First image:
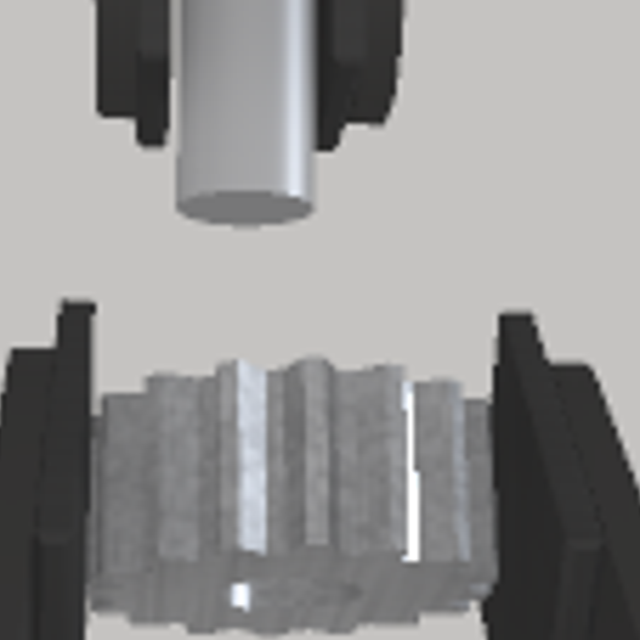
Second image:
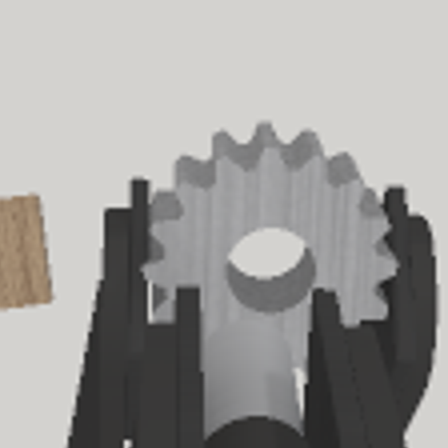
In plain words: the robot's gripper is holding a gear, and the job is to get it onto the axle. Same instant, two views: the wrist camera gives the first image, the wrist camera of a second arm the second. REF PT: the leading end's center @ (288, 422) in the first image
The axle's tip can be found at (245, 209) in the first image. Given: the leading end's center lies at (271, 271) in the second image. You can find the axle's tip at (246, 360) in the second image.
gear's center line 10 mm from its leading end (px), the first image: (290, 567)
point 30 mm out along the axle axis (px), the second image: (235, 234)
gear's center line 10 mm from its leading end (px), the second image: (265, 243)
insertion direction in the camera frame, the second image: [0.10, 0.40, -0.91]
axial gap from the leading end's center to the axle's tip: 14.1 mm
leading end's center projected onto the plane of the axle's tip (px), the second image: (279, 334)
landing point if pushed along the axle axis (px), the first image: (288, 221)
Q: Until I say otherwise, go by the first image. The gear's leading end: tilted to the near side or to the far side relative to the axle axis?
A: far side
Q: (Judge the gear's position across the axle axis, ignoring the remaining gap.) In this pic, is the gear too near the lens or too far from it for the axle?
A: Too far
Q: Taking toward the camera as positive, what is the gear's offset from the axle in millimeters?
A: -3.3 mm
